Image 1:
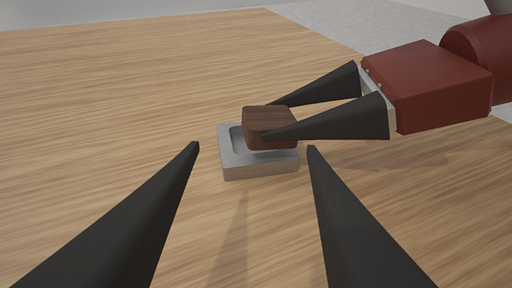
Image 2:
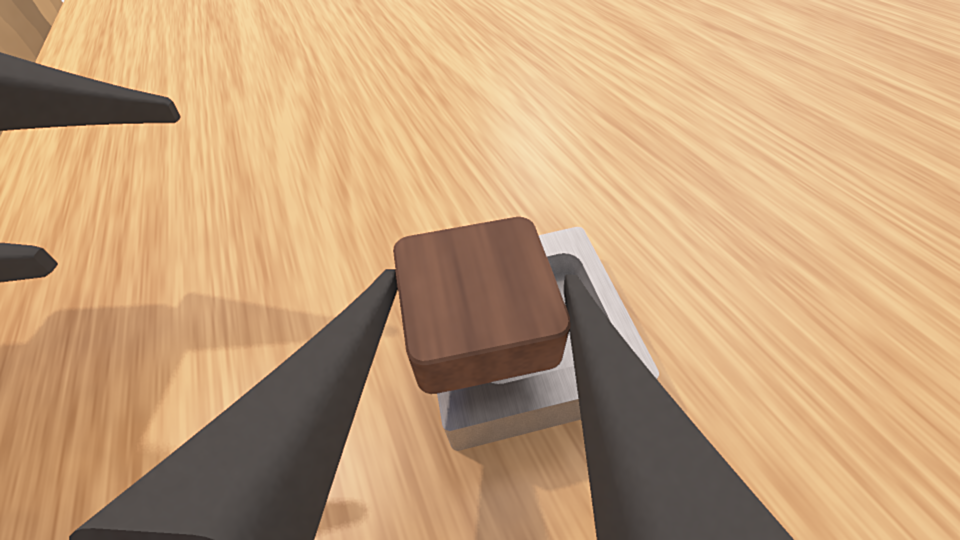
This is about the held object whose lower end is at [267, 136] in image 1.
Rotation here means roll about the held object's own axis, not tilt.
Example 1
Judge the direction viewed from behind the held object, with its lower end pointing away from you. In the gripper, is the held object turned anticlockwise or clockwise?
anticlockwise
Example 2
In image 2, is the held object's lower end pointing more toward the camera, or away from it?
away
